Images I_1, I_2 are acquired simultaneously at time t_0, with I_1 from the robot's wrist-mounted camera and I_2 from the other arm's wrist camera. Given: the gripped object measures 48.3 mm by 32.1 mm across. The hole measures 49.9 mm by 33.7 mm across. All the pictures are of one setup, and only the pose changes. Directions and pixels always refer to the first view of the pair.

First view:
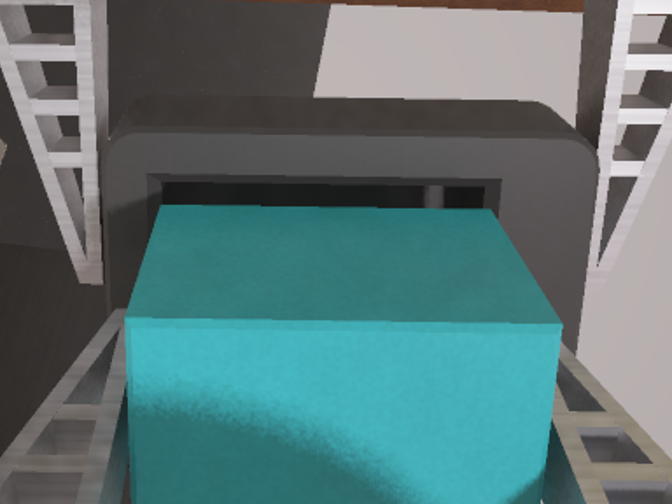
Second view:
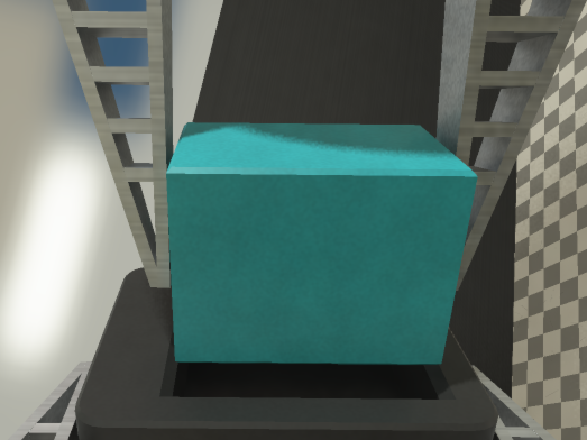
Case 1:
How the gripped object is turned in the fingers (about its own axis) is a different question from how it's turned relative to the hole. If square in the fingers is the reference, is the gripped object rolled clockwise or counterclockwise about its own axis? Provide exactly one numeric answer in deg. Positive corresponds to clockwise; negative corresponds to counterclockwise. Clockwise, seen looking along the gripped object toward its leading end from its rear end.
0.0

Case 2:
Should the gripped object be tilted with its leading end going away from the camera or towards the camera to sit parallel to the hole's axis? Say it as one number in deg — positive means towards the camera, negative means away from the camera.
0.0

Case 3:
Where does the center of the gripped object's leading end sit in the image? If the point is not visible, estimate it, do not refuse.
(322, 303)

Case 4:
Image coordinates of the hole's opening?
(320, 289)

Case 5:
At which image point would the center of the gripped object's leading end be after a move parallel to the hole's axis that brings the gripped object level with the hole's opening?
(320, 289)

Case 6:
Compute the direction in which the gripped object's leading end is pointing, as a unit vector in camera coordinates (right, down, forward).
[0.00, -0.30, 0.95]

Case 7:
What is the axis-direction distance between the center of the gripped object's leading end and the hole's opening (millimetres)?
5.1 mm

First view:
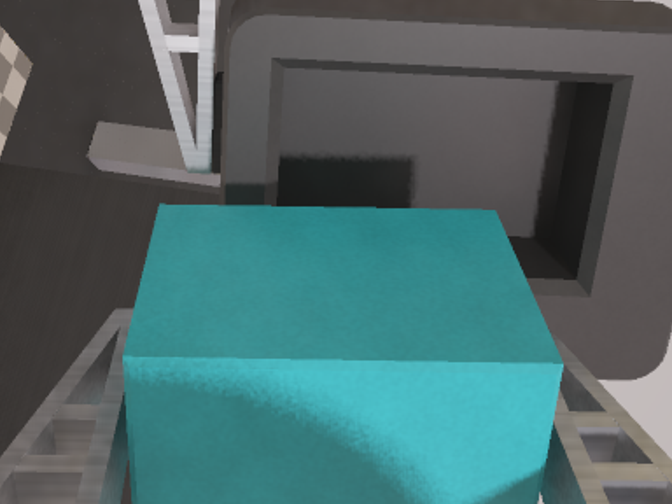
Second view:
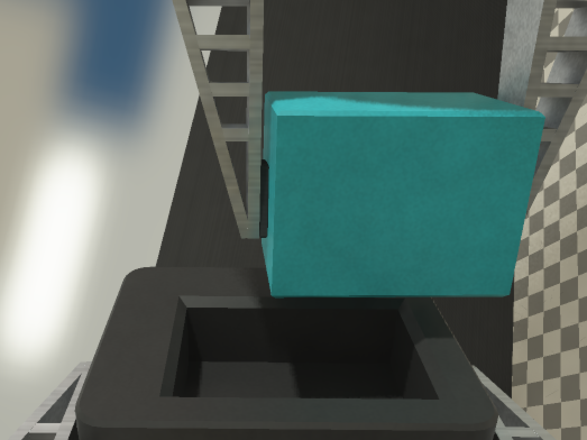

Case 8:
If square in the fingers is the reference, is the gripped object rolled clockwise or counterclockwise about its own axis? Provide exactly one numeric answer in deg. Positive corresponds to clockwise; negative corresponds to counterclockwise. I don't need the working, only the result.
0.0

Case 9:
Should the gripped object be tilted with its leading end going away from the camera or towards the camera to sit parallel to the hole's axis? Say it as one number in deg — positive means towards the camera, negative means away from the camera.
-3.7

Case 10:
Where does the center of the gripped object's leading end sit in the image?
(322, 297)

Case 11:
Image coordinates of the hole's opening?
(438, 183)

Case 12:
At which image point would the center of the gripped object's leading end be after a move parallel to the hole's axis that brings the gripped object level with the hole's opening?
(319, 268)

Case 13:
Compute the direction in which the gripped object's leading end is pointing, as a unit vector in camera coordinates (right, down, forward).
[0.01, -0.42, 0.91]

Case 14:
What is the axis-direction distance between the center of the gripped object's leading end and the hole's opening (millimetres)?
9.3 mm
